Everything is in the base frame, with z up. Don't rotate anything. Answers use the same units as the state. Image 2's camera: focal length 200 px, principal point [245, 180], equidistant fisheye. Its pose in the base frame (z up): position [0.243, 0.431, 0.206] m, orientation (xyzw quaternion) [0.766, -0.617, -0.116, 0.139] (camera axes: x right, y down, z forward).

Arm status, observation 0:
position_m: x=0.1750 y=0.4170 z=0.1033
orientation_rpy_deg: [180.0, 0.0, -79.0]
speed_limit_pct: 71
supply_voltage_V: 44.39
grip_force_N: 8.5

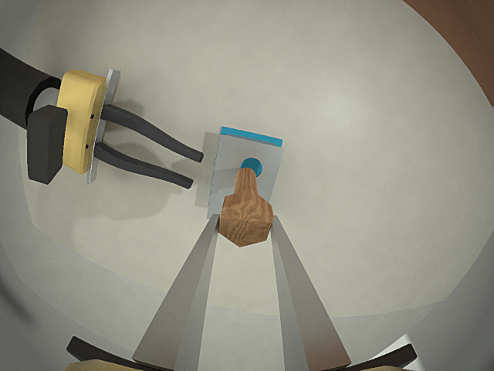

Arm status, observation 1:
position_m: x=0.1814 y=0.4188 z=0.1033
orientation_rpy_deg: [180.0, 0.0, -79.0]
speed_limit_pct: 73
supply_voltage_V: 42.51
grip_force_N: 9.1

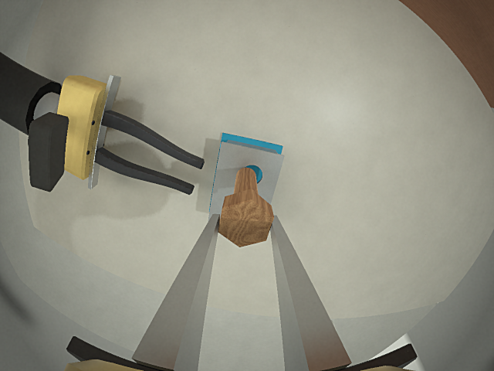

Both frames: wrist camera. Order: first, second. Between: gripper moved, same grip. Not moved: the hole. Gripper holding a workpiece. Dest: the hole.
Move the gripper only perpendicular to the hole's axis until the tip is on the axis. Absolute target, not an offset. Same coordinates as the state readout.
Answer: x=0.1834 y=0.4139 z=0.1033
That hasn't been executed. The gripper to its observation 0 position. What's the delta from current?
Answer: x=-0.0064 y=-0.0018 z=0.0000
